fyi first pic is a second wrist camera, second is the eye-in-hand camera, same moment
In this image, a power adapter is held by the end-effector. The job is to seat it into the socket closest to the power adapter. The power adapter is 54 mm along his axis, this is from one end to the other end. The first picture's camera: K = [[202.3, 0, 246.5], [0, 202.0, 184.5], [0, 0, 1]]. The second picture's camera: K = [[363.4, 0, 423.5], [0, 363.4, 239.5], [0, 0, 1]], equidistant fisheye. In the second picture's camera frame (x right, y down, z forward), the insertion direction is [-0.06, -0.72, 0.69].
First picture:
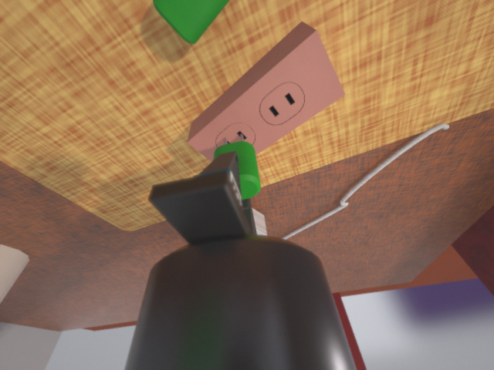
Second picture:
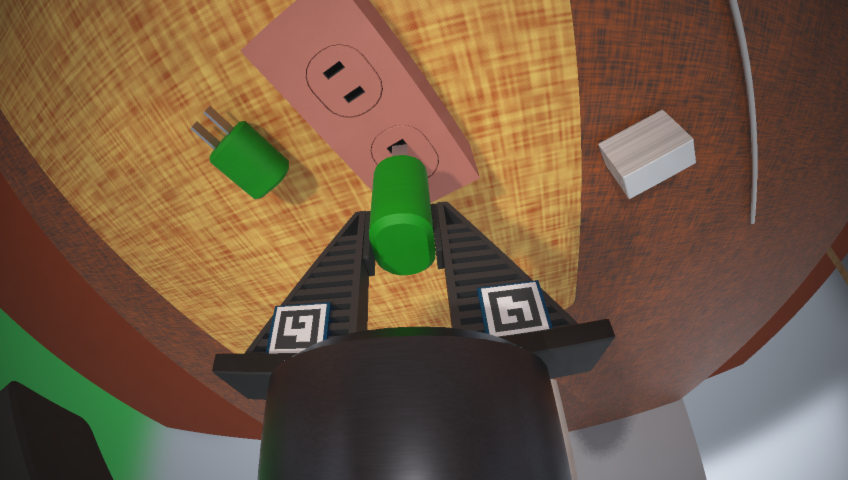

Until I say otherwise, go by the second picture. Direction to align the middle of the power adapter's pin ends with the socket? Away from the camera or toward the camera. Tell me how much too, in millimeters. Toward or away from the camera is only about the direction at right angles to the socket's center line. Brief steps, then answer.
The second picture: tip at [401, 158], socket at [405, 156]
The first picture: tip at [234, 139], socket at [235, 140]
Let g be the gap along the axis, d the offset away from the second picture's camera, and s the offset to the right in the second picture
s ≈ -1.5 mm
In the second picture it looks 0.8 mm out along the axis: 0.54 g + 0.84 d + 0.01 s = 0.8
In the first picture it looks -1.1 mm across the axis (right is positive): -0.99 d + 0.11 s = -1.1
Solving: g = 0.0 mm, d = 0.9 mm
Final answer: 0.9 mm toward

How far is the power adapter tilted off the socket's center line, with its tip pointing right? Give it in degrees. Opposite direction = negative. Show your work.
Tip at [401, 158]
50 mm back along its center line: [403, 243]
If it were straight, that would be at [403, 243]
The difference has a component of 0.0 px right
At about 3.07 px/mm, that's 0.0 / 3.07 = 0.0 mm
Its back end leans asin(0.0 / 50) = 0° that way
Final answer: 0

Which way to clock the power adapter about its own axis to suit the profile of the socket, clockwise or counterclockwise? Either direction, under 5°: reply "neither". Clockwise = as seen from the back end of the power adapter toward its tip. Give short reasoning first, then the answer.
Across its tip, its midline runs from [394, 159] to [409, 157]
Matched to the socket, that would run from [395, 162] to [407, 155]
So it's rolled about 27° clockwise
Final answer: counterclockwise

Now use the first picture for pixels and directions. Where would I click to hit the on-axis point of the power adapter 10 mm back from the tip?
[234, 146]

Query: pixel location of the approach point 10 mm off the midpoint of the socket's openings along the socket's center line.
[235, 148]

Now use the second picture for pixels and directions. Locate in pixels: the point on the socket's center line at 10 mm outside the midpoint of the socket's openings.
[405, 169]

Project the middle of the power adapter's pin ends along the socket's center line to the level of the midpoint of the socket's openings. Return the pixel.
[401, 158]

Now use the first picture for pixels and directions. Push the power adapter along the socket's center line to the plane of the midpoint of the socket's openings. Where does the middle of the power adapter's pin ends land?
[234, 138]
